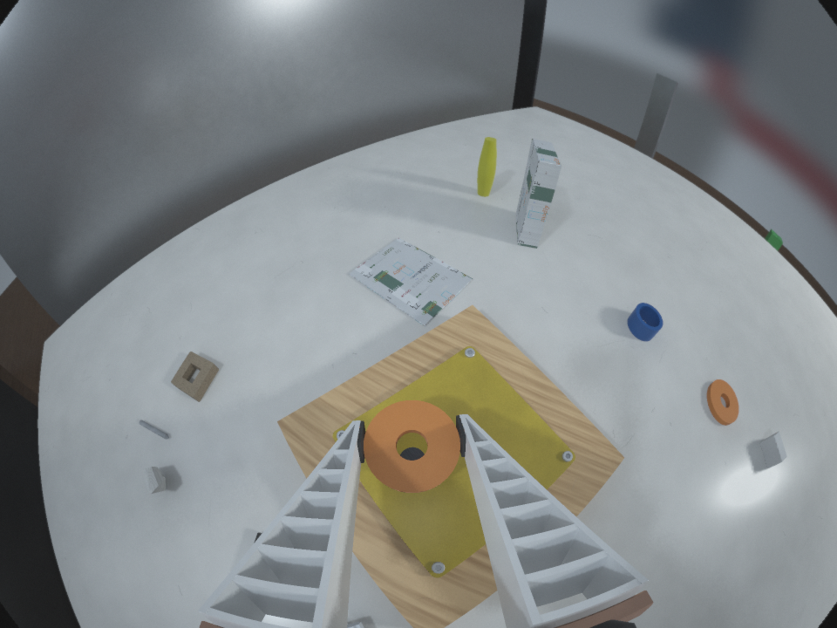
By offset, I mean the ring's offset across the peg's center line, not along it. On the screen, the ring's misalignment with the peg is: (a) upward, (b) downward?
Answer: (a) upward
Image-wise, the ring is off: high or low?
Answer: High
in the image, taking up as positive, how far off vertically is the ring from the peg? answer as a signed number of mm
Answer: +6 mm
